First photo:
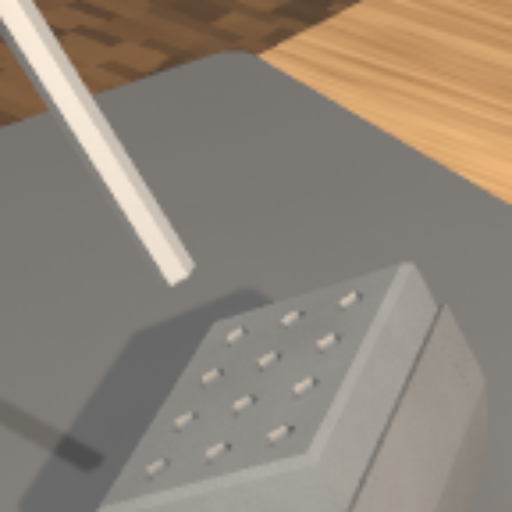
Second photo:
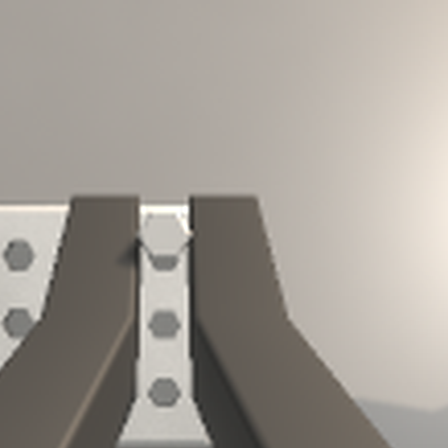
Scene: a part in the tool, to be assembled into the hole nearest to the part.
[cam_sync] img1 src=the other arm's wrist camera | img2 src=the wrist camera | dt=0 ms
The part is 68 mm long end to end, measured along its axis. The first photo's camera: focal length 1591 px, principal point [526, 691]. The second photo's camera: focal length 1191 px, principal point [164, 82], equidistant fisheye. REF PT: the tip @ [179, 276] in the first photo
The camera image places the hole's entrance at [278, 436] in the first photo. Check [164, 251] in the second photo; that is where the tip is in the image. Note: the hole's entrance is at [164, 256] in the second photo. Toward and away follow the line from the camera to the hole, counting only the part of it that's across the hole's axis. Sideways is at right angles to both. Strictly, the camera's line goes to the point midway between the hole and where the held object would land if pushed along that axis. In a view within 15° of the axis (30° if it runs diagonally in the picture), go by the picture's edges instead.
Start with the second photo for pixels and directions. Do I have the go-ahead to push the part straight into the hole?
Yes. It's lined up and straight, so guide it straight in.
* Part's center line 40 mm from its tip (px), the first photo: [42, 58]
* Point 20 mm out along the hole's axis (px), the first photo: [222, 346]
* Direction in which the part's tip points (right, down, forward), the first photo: [0.41, 0.70, 0.59]
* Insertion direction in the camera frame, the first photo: [0.41, 0.70, 0.59]
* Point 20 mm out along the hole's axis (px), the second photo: [164, 253]
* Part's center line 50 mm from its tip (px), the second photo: [164, 240]
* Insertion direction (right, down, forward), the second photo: [0.00, 0.17, 0.99]
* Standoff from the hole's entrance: 34.4 mm
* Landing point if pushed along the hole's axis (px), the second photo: [164, 256]
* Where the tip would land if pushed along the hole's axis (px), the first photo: [278, 436]
